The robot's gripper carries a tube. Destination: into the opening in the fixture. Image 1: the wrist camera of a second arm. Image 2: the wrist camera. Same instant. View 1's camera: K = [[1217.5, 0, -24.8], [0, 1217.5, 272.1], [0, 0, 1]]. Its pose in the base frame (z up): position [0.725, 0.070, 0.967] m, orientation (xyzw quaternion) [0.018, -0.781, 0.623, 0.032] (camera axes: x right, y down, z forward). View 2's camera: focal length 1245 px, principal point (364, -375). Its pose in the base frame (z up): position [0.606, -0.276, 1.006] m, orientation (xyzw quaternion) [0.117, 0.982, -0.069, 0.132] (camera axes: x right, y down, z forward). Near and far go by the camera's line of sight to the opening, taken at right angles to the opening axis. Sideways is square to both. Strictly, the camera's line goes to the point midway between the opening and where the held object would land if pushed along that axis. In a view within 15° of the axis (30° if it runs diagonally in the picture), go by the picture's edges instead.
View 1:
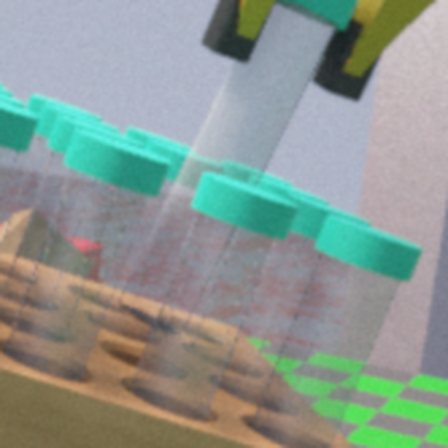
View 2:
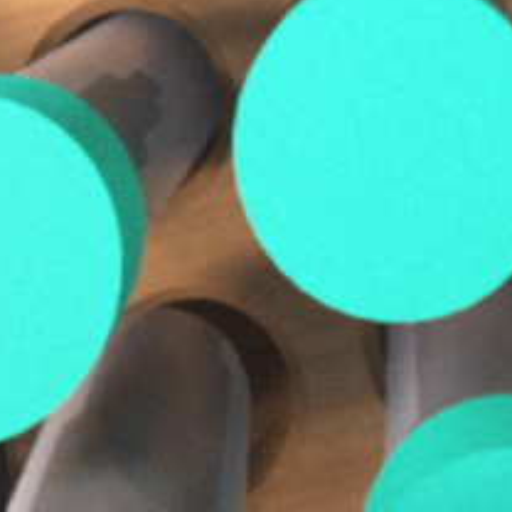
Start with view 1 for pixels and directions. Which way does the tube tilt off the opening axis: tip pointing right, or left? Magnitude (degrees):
Left, 5°
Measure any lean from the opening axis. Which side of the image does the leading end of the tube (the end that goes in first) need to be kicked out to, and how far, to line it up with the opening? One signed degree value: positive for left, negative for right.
-5°
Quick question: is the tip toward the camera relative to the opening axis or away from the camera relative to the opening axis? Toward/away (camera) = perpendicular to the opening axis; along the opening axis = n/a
Away
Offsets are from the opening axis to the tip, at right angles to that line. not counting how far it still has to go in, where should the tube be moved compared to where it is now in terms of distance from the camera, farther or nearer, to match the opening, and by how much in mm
nearer, 4.1 mm
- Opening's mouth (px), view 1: (142, 359)
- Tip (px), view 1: (149, 319)
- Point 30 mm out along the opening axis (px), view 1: (185, 248)
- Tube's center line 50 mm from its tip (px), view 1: (238, 139)
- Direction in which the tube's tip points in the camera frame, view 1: [-0.41, 0.89, 0.20]
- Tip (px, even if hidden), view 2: (155, 407)
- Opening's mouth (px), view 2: (192, 410)
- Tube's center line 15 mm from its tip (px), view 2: (136, 485)
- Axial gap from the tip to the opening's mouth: 9.5 mm
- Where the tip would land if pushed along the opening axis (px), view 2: (173, 366)
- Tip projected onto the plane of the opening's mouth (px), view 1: (136, 353)
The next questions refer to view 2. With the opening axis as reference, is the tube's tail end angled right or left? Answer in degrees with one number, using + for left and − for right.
-5
